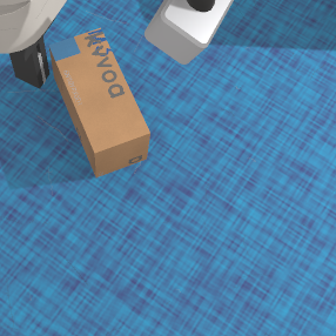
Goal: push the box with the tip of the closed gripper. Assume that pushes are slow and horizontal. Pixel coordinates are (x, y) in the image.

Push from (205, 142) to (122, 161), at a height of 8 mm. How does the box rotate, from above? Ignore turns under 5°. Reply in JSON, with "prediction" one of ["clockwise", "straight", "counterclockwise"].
{"prediction": "clockwise"}

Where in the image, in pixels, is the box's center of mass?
(98, 103)
